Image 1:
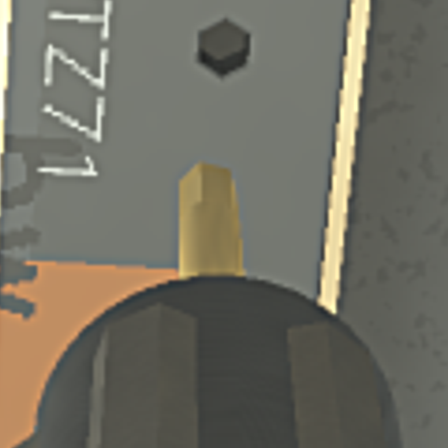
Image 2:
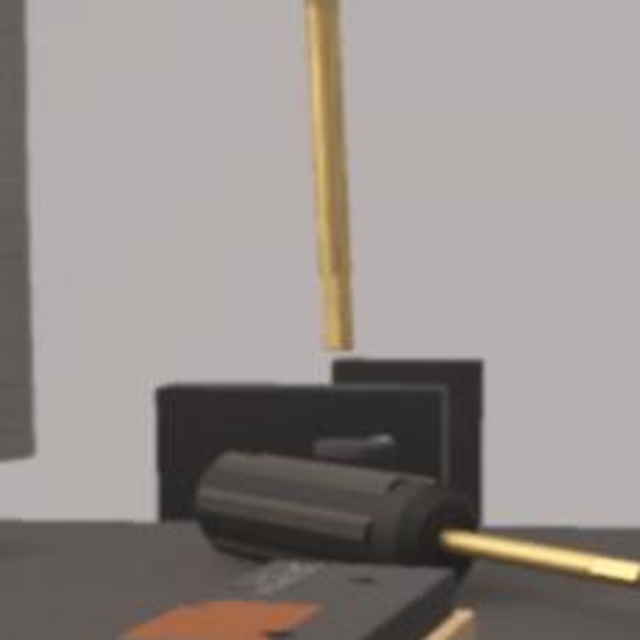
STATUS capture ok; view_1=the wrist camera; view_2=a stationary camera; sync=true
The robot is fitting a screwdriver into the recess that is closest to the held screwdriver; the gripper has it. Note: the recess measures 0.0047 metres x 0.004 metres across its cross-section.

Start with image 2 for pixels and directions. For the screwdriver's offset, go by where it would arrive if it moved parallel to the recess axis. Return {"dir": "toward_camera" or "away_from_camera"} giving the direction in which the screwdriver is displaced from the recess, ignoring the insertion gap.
{"dir": "toward_camera"}
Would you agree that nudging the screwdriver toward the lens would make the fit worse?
Yes
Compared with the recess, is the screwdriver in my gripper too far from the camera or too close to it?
It's too close to the camera.
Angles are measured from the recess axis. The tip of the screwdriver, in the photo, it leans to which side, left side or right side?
right
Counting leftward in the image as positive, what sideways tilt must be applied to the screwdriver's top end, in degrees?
-3°
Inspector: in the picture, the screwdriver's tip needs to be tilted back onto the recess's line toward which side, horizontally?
Left
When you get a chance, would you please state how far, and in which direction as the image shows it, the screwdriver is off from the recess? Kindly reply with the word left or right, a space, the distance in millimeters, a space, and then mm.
left 3.6 mm
